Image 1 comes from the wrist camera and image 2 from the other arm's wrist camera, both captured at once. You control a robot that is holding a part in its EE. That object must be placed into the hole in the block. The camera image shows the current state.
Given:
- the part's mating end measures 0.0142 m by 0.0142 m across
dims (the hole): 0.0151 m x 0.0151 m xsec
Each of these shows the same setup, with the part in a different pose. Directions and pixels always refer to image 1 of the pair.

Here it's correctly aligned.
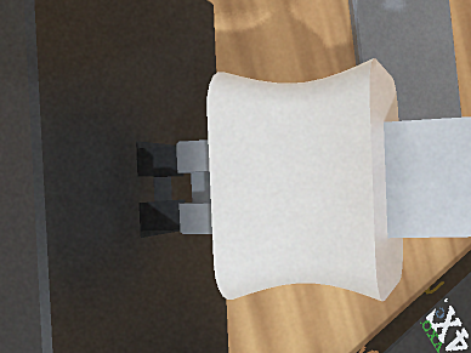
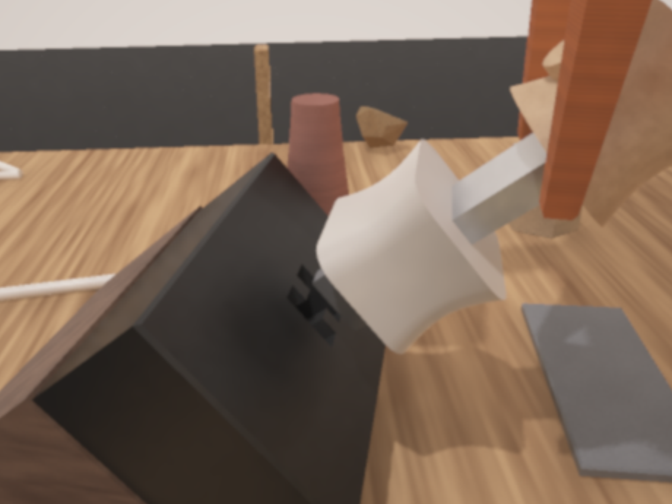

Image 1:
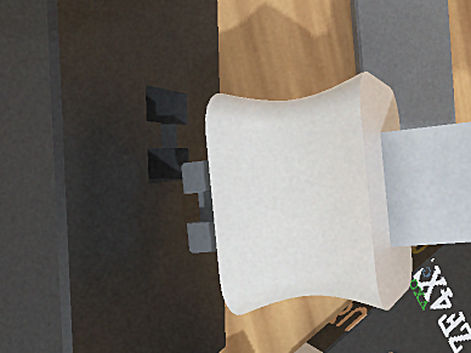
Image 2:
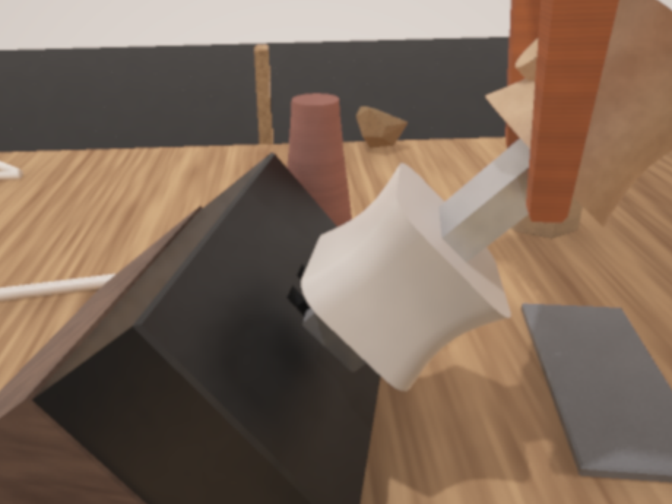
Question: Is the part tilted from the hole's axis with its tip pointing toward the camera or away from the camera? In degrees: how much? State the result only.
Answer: Away, 6 degrees

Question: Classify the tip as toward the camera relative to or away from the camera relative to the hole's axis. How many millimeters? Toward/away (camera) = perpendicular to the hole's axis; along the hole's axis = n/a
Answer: Away, 2.7 mm

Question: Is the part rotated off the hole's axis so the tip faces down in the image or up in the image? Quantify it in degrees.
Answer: Down, 5 degrees

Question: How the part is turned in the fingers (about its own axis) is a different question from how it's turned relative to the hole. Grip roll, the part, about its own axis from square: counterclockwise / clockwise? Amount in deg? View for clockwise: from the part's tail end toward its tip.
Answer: 0 degrees

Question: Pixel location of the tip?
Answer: (206, 206)

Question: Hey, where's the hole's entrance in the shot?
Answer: (169, 135)

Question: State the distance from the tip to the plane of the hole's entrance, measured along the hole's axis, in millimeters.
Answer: 5.2 mm

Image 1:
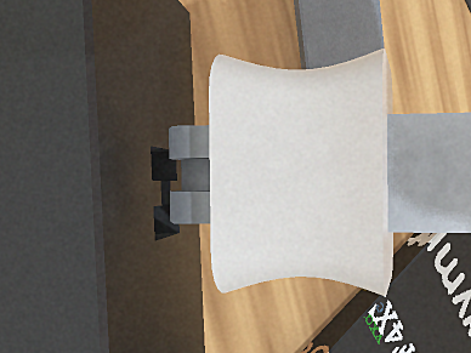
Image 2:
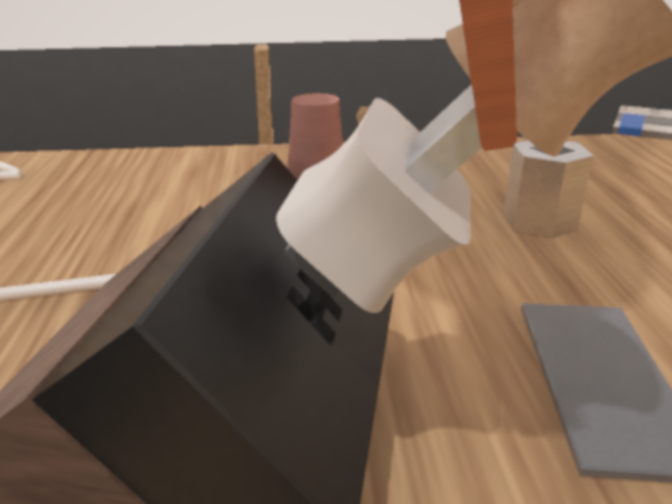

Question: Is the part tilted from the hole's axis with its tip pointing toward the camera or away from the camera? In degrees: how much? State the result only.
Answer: Away, 8 degrees

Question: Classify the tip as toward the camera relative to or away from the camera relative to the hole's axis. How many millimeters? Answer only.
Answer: Toward, 8.0 mm

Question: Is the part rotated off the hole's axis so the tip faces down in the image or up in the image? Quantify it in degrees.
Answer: Up, 2 degrees

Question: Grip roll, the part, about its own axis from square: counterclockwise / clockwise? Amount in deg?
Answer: 0 degrees

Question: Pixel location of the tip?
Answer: (187, 175)

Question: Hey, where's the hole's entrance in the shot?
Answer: (166, 192)

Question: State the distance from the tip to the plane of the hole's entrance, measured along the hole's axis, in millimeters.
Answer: 5.7 mm

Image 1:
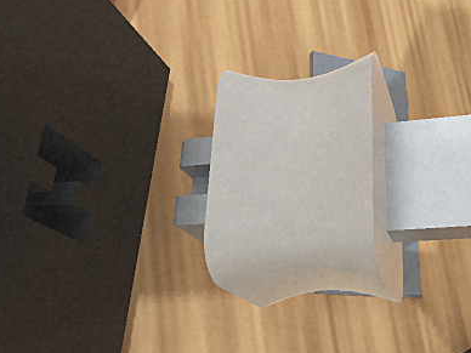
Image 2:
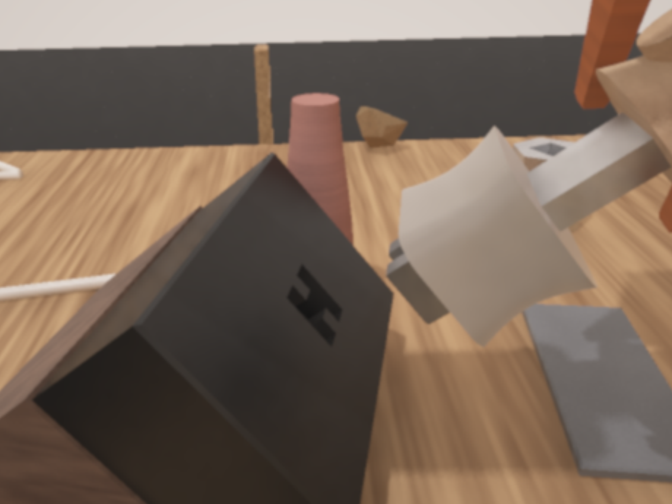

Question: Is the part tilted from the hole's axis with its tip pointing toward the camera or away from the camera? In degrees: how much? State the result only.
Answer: Toward, 1 degree

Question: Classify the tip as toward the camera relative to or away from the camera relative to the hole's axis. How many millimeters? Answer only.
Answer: Away, 6.4 mm

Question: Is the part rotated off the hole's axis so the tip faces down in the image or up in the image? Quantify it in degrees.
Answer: Down, 2 degrees

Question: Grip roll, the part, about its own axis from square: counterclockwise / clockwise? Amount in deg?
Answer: Clockwise, 22 degrees

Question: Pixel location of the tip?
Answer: (197, 197)

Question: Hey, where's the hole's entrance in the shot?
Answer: (65, 186)

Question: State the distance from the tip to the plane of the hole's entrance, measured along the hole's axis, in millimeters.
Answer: 19.8 mm
